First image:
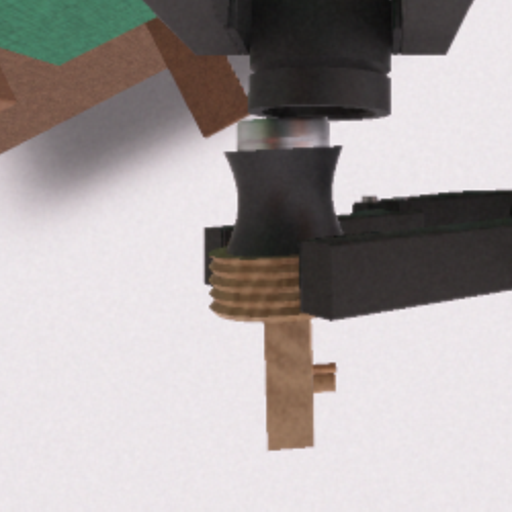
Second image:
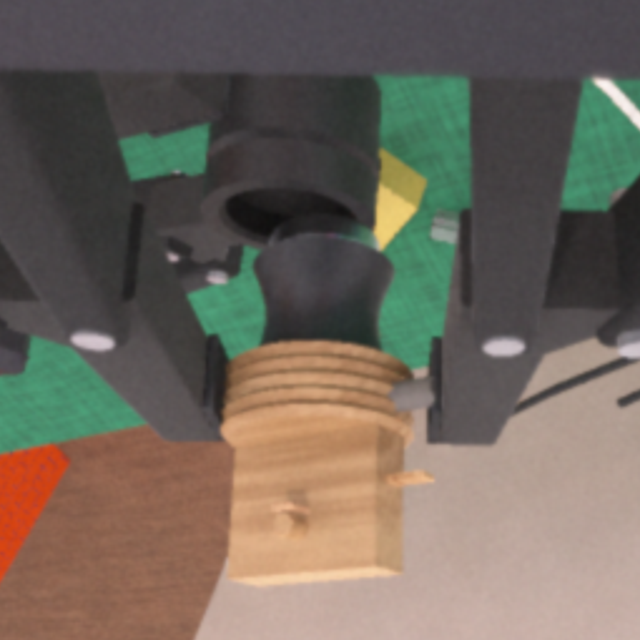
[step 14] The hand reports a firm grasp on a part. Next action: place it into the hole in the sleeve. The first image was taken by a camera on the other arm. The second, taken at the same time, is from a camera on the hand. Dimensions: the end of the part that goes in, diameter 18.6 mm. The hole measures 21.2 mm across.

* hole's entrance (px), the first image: x=319, y=113
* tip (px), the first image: x=282, y=119
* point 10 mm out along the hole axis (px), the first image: x=318, y=164
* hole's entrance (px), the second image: x=289, y=220
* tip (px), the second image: x=325, y=240
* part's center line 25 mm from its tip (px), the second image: x=320, y=377
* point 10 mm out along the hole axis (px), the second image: x=285, y=277
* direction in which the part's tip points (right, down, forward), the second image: [0.01, -0.95, 0.32]
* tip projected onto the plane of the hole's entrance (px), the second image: x=325, y=235
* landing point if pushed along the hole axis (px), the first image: x=283, y=114

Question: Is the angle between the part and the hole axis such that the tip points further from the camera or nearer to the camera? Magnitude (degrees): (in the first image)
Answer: 4° nearer

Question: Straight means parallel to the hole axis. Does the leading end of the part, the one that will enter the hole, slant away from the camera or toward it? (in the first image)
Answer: toward

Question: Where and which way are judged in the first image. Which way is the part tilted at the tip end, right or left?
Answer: Left

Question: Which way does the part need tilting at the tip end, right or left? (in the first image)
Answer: Right

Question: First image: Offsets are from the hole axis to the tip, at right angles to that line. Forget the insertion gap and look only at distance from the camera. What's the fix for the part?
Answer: Move it toward the camera.

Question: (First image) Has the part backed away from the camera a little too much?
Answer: Yes

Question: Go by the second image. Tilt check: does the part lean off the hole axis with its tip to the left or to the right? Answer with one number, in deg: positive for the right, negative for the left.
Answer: -1

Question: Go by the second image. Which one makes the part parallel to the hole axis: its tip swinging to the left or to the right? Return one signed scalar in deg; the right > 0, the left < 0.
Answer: 1
